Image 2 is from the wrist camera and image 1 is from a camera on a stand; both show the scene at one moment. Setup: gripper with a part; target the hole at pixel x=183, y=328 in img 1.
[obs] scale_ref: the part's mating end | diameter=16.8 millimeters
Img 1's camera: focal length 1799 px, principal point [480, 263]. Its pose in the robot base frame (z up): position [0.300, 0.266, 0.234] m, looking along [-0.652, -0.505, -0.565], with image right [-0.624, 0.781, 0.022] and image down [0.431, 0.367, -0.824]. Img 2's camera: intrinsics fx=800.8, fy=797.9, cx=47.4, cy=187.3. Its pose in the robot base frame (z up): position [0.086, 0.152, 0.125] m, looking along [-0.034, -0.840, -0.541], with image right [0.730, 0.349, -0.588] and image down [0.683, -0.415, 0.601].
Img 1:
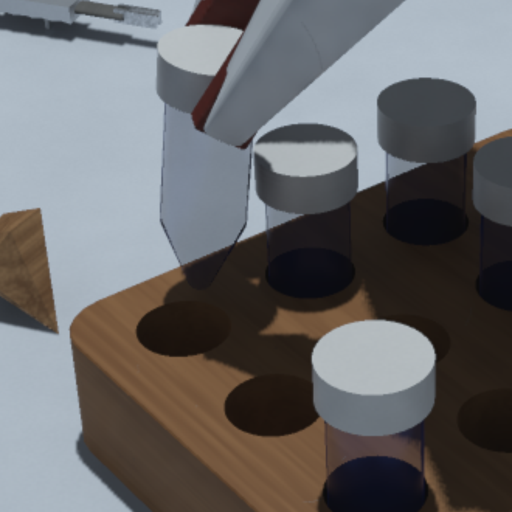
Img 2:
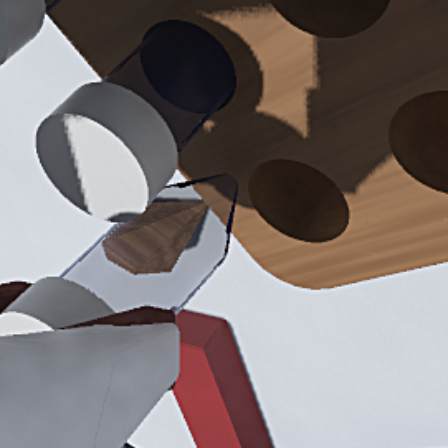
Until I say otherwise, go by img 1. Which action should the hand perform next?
Tilt the part's rear end 6.5° left, pivoting on its leading end. Shift the part 4 mm left and 11 mm closer to the camera. Then push it straight in.
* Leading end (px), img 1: [199, 283]
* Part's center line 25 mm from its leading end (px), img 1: [205, 175]
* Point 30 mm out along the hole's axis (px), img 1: [172, 197]
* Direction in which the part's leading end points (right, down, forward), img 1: [-0.13, 0.83, 0.54]
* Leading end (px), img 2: [227, 183]
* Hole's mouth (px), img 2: [296, 202]
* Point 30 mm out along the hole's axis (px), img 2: [214, 322]
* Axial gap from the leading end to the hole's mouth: 2 mm
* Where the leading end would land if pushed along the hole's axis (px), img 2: [233, 176]
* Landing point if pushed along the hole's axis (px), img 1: [200, 292]

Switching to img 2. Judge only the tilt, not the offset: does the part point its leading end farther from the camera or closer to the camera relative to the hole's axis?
Farther

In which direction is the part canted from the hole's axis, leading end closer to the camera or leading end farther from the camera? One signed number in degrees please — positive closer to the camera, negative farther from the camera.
-5.1
